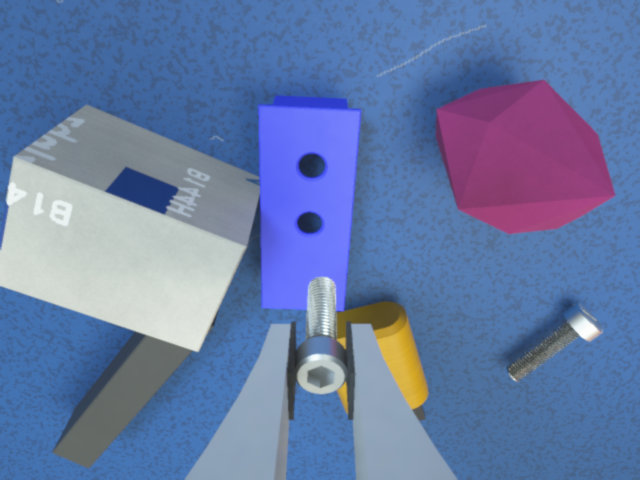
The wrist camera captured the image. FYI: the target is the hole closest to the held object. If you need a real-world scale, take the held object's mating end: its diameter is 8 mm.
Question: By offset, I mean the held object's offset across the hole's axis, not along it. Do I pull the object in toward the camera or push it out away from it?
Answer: Pull it in toward the camera, 2 mm.
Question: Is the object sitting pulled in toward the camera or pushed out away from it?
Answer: Pushed out away from the camera, 2 mm.
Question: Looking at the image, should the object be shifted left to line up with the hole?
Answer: Yes
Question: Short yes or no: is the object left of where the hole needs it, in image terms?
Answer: No
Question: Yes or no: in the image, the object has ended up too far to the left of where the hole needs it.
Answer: No
